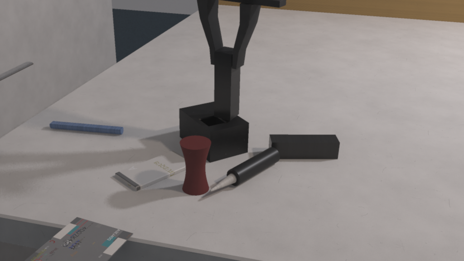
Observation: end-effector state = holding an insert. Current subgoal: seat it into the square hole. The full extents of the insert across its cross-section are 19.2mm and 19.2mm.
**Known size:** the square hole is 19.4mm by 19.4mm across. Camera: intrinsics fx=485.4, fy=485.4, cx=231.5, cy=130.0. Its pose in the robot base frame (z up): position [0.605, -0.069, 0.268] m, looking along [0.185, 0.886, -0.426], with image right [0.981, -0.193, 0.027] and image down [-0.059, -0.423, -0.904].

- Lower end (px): (226, 115)
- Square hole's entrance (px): (212, 120)
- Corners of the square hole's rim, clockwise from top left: (199, 119), (215, 115), (225, 122), (209, 125)
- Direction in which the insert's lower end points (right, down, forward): [-0.02, 0.89, 0.45]
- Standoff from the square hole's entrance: 3 mm
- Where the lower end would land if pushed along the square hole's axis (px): (226, 117)
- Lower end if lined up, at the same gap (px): (212, 118)
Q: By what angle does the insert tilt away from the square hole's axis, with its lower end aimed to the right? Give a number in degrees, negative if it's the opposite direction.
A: 0
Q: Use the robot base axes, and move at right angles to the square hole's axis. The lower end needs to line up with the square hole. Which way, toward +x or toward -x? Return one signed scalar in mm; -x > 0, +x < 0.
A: 16
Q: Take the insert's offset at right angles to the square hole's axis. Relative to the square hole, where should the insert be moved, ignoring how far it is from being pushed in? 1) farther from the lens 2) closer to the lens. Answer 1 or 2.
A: 2
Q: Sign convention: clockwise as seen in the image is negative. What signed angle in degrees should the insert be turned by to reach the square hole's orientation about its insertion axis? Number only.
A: -29
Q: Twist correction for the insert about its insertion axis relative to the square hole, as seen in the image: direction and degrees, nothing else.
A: clockwise 29°
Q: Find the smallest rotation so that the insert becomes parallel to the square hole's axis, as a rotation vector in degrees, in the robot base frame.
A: [-1, 1, 0]
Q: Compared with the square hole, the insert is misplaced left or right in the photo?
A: Right
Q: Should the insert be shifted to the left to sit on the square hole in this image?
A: Yes
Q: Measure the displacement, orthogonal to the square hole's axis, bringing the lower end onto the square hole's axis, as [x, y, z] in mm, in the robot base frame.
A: [-15.7, -5.2, 0.0]
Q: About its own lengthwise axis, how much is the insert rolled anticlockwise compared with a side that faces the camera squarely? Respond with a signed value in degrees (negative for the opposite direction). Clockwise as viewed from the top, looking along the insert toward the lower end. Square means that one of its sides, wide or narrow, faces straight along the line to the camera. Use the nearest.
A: -29
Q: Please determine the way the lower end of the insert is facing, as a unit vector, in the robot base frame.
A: [0.01, 0.03, -1.00]
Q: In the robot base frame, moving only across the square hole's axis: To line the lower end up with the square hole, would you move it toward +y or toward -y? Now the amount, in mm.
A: Can't tell exactly from this view: somewhere between 8 mm -y and 3 mm +y. I'd look again from closer, or from another side.
